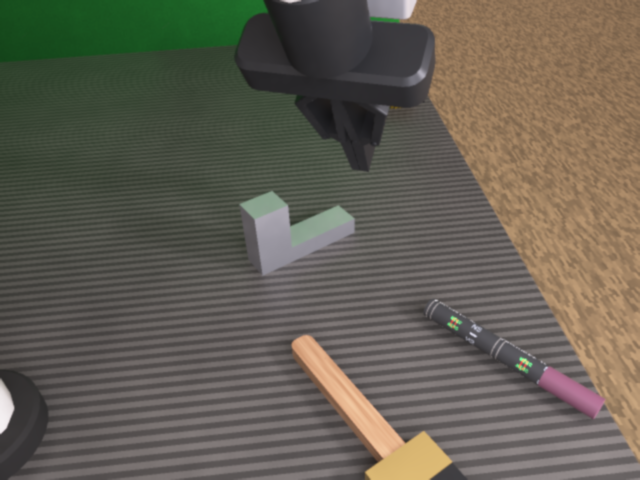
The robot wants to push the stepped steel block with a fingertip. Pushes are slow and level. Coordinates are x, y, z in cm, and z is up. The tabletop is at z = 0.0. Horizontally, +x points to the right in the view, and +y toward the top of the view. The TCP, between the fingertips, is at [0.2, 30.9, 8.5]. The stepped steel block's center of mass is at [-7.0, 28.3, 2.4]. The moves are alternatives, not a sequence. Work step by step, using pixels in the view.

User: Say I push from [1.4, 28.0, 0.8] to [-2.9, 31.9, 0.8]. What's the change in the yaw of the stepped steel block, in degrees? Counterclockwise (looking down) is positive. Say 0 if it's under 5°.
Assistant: Center of mass: [286, 233]
Path: [376, 245] to [329, 220]
Looking along the push, its line passes 5.4 cm right of the center of mass.
Pushing on the right turns it counterclockwise.
Answer: 18

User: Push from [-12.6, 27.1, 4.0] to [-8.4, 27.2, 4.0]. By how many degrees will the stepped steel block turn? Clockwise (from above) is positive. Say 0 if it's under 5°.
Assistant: Center of mass: [286, 233]
Path: [220, 228] to [268, 226]
Looking along the push, its line passes 1.0 cm right of the center of mass.
Pushing on the right turns it counterclockwise.
Answer: -9

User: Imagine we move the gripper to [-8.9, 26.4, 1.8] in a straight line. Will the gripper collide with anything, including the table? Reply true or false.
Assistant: Path of the gripper's tip: [363, 158] to [263, 252]
Height above the table: 8.5 cm to 1.8 cm
After 6.7 cm, a finger hits the stepped steel block at [287, 205].
Answer: true
